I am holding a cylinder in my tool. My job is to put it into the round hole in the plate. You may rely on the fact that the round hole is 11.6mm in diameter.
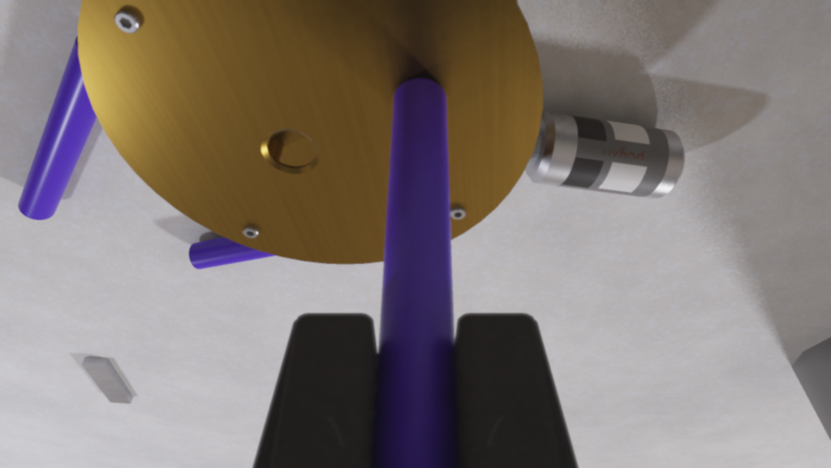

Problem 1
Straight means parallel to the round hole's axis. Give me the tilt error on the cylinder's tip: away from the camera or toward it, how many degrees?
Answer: Toward the camera, 5.0°
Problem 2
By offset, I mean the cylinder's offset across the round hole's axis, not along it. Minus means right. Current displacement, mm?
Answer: -27.0 mm
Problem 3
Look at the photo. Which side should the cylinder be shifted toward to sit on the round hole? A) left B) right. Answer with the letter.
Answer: A
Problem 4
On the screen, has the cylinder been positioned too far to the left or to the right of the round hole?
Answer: It has been positioned too far to the right.
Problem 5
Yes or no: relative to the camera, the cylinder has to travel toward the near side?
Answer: No
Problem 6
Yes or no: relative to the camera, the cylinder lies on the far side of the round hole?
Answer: No
